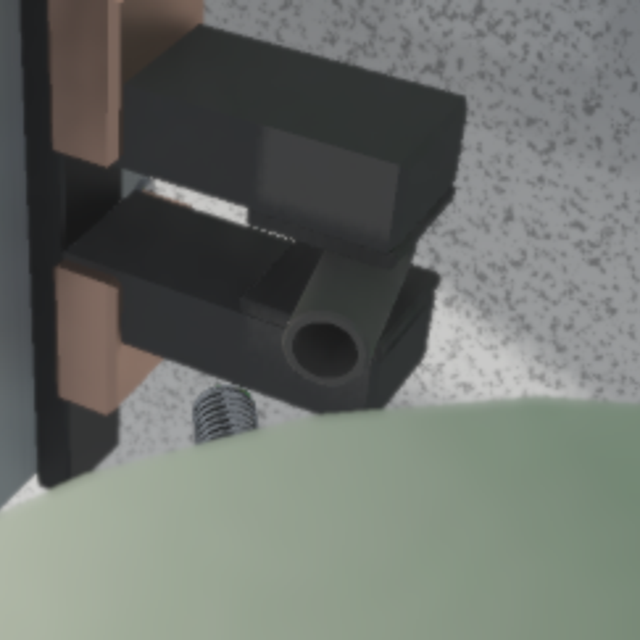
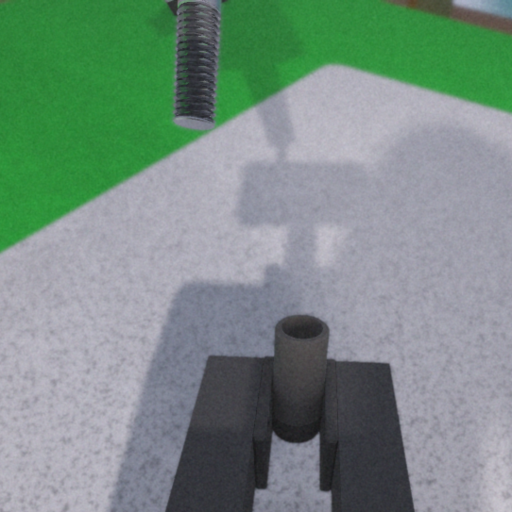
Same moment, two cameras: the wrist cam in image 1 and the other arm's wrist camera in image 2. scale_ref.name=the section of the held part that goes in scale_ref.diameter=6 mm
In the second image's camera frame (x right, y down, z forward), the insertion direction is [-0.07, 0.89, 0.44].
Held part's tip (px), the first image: (224, 407)
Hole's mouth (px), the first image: (324, 350)
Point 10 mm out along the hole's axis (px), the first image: (300, 403)
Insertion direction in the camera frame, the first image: [0.36, -0.68, 0.64]
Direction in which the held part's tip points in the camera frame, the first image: [-0.01, -0.73, 0.68]
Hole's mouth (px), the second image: (302, 327)
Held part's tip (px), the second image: (194, 124)
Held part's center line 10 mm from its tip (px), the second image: (197, 51)
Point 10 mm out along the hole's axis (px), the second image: (305, 278)
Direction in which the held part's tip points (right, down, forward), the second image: [-0.07, 0.99, 0.09]
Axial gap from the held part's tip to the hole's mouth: 34.1 mm
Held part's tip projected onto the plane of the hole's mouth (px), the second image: (205, 327)
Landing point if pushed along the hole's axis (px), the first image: (322, 214)

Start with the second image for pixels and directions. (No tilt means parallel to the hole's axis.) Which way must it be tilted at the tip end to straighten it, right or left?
right

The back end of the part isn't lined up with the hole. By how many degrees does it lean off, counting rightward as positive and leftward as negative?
+3°

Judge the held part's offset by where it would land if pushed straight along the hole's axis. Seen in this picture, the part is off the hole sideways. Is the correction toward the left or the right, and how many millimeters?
Toward the right, 17.2 mm

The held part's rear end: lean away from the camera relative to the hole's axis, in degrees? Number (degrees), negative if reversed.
+21

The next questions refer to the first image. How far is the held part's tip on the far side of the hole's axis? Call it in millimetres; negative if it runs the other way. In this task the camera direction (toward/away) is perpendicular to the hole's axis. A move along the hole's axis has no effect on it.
-15.9

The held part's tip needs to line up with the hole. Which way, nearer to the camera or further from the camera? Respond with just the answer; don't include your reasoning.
Further

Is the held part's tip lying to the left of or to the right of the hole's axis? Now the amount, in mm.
6.6 mm left
